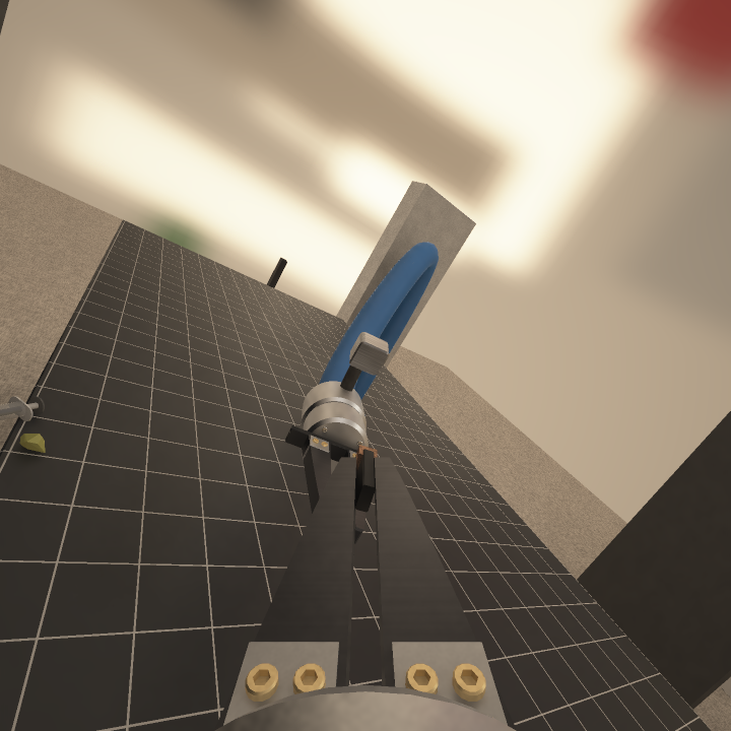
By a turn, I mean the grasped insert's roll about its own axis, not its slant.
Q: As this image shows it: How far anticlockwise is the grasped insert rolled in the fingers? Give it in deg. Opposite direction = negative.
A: -17

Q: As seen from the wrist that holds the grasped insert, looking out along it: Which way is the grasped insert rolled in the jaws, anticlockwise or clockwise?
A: Clockwise

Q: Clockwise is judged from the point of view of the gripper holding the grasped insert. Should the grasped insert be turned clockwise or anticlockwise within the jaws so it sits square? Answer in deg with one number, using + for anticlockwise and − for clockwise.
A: 17
